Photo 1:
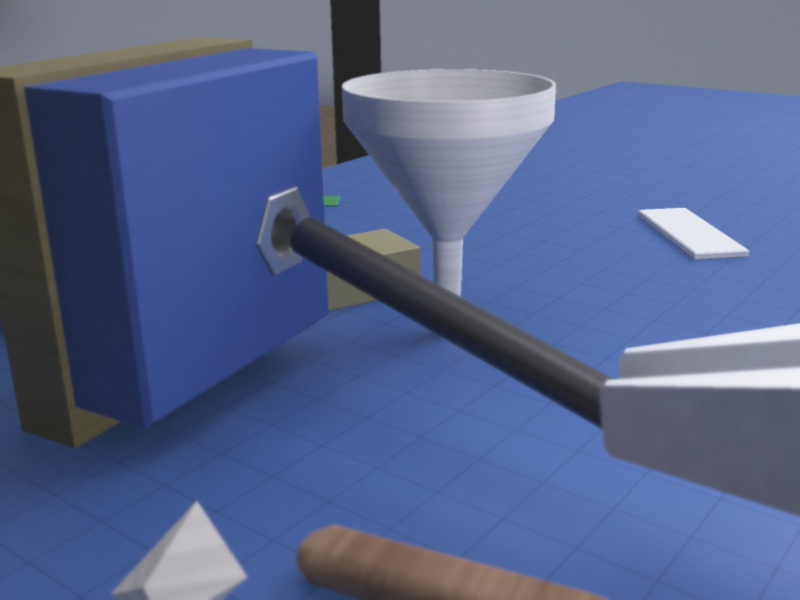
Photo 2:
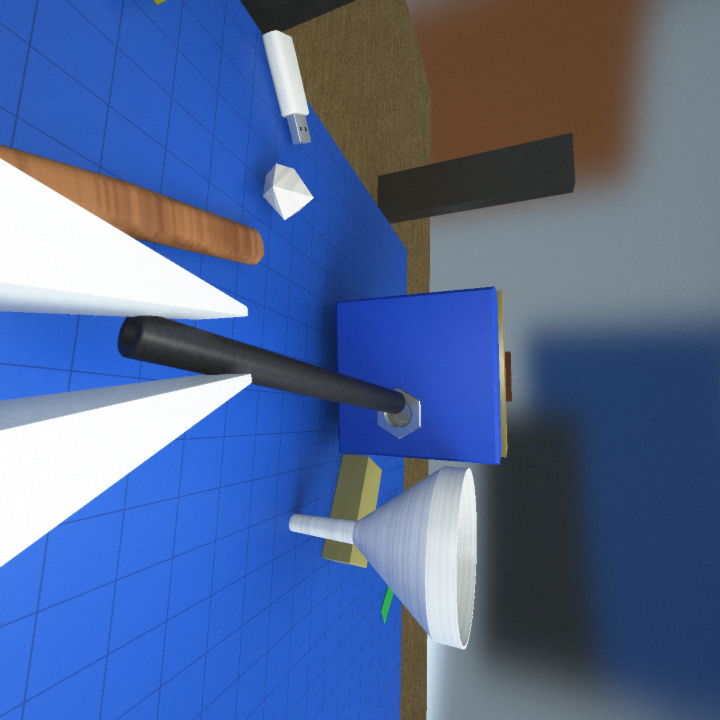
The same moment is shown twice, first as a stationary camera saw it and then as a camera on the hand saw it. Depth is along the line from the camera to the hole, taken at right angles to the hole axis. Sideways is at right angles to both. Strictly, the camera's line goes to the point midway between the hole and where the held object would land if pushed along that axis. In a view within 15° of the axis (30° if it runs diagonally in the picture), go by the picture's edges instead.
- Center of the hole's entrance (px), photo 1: (286, 231)
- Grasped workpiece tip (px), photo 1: (305, 235)
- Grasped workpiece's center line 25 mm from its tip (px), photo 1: (371, 272)
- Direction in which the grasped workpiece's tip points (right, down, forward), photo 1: [-0.73, -0.41, 0.55]
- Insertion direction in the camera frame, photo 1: [-0.87, -0.17, 0.46]
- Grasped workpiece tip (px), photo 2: (395, 402)
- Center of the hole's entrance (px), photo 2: (398, 413)
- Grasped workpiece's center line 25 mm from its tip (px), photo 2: (366, 395)
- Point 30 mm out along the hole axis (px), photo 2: (377, 422)
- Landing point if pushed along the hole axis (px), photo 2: (401, 400)
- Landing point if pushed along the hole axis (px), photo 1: (272, 230)

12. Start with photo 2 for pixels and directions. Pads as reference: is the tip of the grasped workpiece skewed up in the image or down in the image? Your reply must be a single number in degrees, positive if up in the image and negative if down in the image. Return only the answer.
-16.4

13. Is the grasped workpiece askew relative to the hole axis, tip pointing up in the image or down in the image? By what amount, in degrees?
16.2° down

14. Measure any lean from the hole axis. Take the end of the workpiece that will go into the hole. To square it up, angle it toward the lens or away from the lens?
Away from the lens

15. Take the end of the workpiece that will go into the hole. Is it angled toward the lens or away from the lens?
Toward the lens

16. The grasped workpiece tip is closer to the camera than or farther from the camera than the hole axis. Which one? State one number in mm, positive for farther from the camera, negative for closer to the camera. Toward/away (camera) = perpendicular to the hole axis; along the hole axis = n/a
-4.4
